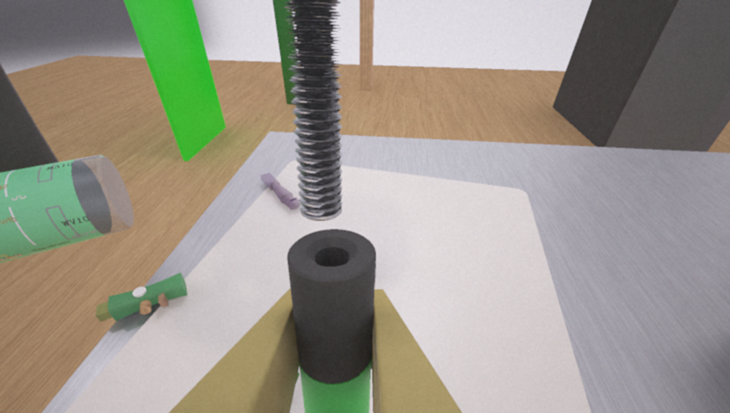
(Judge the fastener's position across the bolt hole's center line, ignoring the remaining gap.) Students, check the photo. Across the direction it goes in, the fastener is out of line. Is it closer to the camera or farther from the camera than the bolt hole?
Closer

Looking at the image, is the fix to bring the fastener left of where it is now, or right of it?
The fix is to bring it right.
